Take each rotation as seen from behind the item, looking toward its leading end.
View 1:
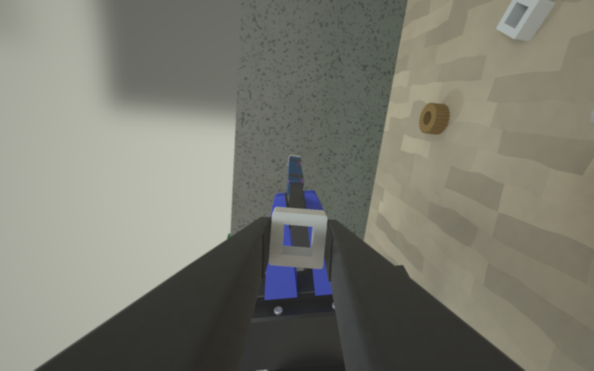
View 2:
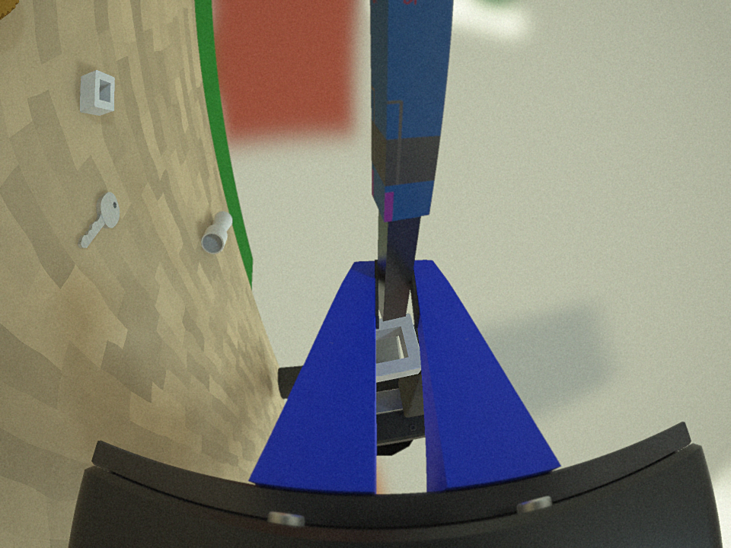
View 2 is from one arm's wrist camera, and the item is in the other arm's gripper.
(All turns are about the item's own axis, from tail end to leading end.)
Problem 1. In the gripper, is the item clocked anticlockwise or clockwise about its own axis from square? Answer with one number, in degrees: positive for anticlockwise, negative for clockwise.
-2
